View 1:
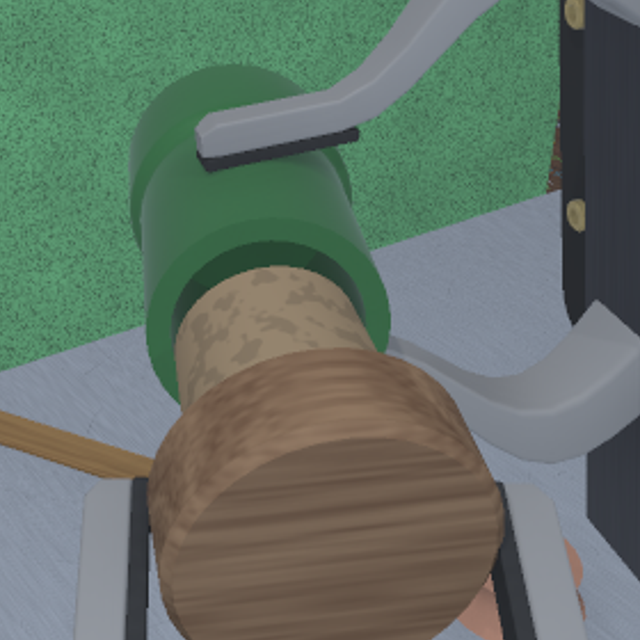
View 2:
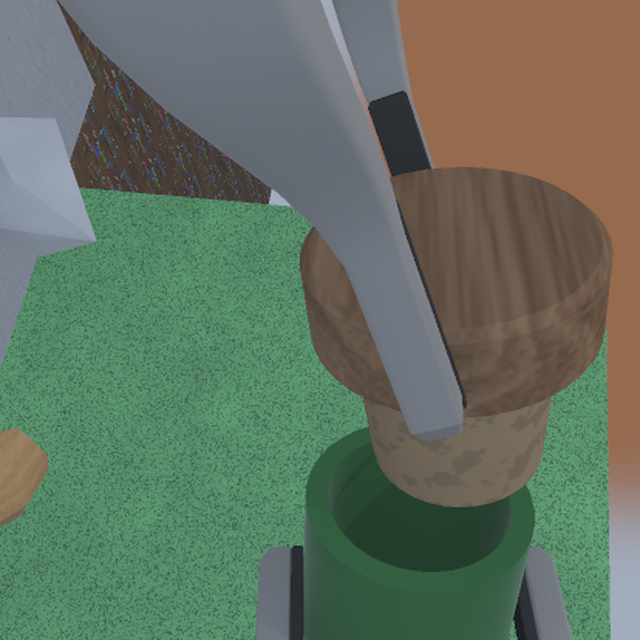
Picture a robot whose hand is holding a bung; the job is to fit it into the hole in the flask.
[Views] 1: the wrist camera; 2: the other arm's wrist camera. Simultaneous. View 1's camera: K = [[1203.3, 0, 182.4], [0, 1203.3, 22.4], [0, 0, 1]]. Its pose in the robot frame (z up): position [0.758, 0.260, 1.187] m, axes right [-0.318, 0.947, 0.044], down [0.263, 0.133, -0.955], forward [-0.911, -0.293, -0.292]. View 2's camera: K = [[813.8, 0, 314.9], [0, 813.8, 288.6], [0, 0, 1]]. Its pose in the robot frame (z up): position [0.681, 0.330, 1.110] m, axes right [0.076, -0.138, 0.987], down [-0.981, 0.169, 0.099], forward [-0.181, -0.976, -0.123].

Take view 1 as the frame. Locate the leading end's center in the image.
(267, 343)
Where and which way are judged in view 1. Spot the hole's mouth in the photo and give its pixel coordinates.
(268, 329)
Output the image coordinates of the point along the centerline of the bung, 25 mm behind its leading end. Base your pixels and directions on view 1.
(325, 527)
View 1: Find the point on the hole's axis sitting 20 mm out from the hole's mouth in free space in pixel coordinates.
(292, 436)
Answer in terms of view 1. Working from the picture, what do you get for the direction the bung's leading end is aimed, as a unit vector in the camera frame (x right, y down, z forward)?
[-0.14, -0.41, 0.90]
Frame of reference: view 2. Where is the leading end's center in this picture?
(456, 439)
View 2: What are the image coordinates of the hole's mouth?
(418, 497)
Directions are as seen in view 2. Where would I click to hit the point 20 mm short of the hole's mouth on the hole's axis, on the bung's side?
(434, 370)
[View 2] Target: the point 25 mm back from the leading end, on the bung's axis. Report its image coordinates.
(451, 270)
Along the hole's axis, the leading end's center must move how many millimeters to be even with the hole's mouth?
8.9 mm
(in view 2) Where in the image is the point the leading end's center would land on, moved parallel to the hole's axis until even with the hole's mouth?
(448, 492)
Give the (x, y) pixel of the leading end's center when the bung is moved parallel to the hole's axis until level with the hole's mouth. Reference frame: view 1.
(258, 301)
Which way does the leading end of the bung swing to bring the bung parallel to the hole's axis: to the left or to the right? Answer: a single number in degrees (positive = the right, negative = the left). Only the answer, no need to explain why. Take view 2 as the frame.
-7
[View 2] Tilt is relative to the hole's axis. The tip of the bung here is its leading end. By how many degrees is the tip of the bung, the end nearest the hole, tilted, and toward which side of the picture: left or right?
7° to the right
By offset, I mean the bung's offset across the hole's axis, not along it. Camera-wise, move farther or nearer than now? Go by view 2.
Nearer
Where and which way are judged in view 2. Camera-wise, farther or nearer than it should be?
Farther
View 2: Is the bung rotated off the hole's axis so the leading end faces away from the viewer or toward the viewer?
Away
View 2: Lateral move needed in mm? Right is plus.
-3.6 mm
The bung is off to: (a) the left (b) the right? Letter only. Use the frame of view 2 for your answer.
b
